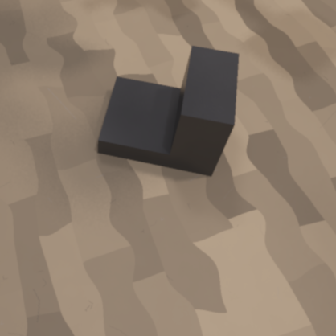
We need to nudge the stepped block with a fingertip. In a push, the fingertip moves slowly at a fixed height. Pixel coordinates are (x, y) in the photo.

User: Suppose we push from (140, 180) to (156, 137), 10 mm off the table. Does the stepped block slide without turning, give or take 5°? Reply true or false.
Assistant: false
